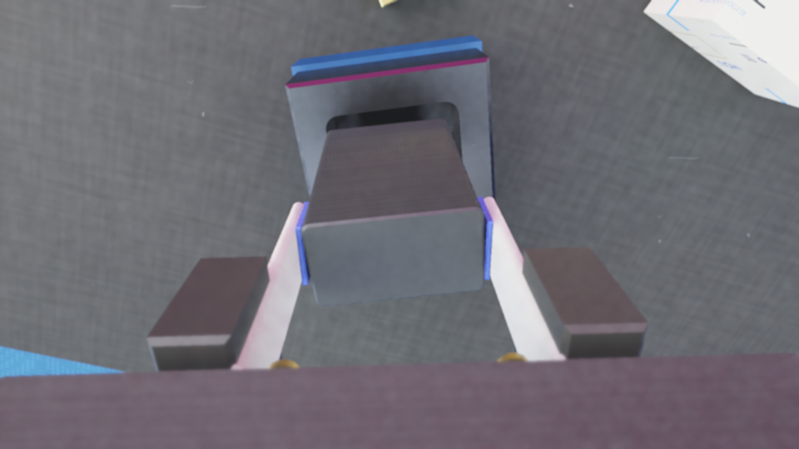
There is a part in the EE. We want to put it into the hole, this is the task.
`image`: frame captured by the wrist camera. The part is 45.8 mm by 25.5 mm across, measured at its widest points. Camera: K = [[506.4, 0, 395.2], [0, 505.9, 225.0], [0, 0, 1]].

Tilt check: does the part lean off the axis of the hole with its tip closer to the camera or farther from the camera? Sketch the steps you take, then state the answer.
Tip at (389, 155)
50 mm back along its center line: (393, 215)
If it were straight, that would be at (390, 207)
The difference has a component of 8.0 px farther from the camera
At about 3.04 px/mm, that's 8.0 / 3.04 = 2.6 mm
Its rear end leans asin(2.6 / 50) = 3° that way, so its tip points closer to the camera
Final answer: closer
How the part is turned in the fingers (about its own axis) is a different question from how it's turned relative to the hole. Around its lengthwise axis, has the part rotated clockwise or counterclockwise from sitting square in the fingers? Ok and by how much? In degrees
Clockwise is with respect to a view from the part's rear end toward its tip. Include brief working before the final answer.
Across its tip, its midline runs from (332, 161) to (446, 149)
Square in the fingers, that would run from (332, 157) to (446, 153)
So it's rolled about 4° counterclockwise
Final answer: 4° counterclockwise
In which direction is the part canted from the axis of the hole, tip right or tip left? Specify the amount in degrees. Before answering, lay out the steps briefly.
Tip at (389, 155)
50 mm back along its center line: (393, 215)
If it were straight, that would be at (390, 207)
The difference has a component of 3.0 px right
At about 3.33 px/mm, that's 3.0 / 3.33 = 0.9 mm
Its rear end leans asin(0.9 / 50) = 1° that way, so its tip points left
Final answer: 1° left
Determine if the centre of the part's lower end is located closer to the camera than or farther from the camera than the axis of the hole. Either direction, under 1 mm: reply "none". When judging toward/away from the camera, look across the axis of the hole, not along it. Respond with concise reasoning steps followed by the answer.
Tip at (389, 155), hole at (395, 148)
Gap along the axis ≈ 3.7 mm
Pushed straight in, it lands at (389, 152)
Its miss has a component of 4.2 px farther from the camera
Scale that way ≈ 2.45 px/mm
Offset = 4.2 / 2.45 = 1.7 mm
Final answer: farther
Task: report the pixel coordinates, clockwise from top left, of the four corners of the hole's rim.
(323, 117), (458, 99), (463, 177), (337, 193)
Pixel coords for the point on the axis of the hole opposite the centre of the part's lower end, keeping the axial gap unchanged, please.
(395, 151)
